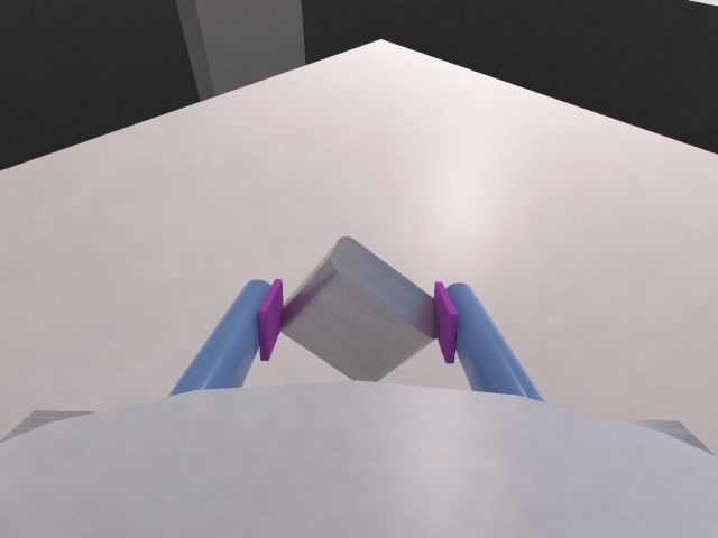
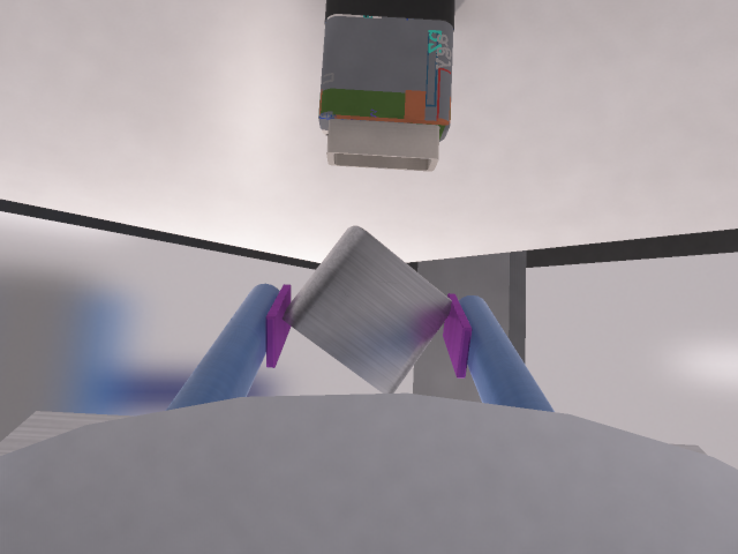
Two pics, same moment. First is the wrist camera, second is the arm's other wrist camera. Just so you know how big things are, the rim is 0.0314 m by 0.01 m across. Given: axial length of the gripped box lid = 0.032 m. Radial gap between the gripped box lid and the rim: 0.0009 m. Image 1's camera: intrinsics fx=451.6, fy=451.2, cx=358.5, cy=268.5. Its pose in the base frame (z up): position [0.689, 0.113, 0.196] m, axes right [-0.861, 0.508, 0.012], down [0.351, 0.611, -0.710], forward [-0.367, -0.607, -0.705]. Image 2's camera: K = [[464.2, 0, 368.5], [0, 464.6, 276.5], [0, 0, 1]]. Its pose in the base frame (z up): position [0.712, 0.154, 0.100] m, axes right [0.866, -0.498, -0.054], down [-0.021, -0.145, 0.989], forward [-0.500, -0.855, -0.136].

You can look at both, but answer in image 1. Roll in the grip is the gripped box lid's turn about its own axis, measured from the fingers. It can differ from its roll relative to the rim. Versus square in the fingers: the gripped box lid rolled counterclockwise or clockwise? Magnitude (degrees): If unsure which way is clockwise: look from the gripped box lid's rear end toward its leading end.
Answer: Clockwise, 16 degrees
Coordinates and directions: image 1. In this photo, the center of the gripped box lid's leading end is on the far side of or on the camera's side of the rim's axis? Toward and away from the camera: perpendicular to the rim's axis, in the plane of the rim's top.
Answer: Far side
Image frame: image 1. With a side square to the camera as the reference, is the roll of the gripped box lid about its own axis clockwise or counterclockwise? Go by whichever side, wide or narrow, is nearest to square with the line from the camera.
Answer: Counterclockwise
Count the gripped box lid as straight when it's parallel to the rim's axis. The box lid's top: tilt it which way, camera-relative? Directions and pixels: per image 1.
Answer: Away from the camera.
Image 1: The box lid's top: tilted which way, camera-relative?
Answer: Toward the camera.
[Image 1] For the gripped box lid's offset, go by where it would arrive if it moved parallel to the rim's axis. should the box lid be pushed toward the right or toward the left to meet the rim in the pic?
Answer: toward the right
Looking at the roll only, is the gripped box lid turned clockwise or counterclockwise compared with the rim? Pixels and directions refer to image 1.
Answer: Clockwise
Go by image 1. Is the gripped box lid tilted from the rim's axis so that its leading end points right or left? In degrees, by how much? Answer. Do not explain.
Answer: Left, 33 degrees
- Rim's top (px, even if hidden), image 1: (352, 401)
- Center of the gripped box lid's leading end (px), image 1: (329, 341)
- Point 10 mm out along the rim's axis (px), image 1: (352, 386)
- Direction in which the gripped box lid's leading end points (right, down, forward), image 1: [-0.56, 0.57, 0.60]
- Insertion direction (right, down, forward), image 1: [-0.01, 0.71, 0.70]
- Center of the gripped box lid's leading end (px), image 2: (401, 266)
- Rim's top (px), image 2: (381, 162)
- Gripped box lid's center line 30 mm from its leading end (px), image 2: (338, 351)
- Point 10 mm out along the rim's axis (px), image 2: (380, 195)
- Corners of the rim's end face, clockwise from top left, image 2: (326, 151), (439, 158), (433, 171), (328, 165)
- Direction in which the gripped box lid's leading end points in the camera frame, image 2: [0.59, -0.79, 0.14]
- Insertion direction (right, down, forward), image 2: [0.05, -0.99, 0.14]
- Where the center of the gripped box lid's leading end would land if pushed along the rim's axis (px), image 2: (405, 169)
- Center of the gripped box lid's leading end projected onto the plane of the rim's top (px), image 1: (332, 390)
